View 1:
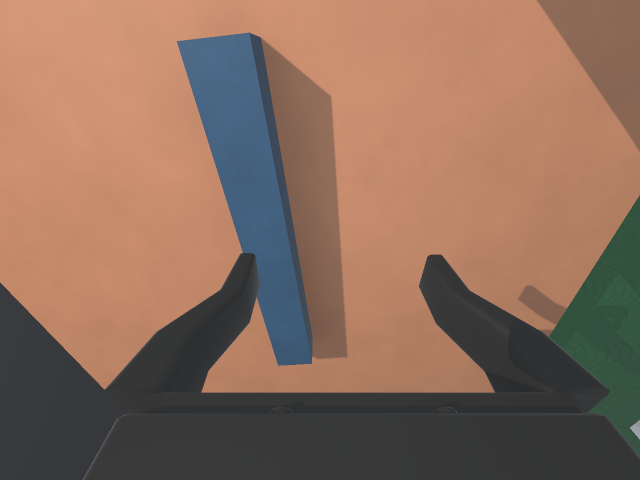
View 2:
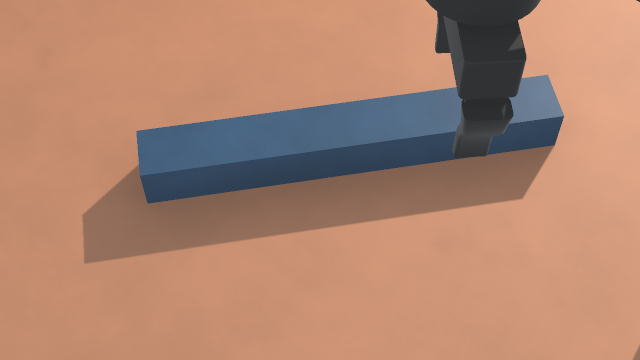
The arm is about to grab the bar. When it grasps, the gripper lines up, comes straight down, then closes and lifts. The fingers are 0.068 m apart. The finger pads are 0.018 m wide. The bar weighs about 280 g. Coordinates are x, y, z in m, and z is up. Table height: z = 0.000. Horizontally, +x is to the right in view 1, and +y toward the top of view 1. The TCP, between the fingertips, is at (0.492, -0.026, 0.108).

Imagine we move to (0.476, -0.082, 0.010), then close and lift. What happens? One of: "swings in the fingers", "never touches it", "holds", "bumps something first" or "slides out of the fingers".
bumps something first

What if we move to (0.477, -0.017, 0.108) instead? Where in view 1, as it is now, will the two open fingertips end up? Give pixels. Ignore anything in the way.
(215, 253) and (389, 255)

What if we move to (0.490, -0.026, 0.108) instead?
(250, 271) and (416, 272)

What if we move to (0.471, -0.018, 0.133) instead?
(170, 302) and (384, 303)

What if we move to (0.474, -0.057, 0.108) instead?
(226, 320) and (369, 321)

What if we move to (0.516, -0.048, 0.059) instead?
(316, 245) and (427, 246)

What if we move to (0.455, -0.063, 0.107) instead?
(191, 327) and (330, 328)

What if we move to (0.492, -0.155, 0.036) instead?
(291, 329) and (366, 329)

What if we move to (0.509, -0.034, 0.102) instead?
(299, 275) and (450, 276)
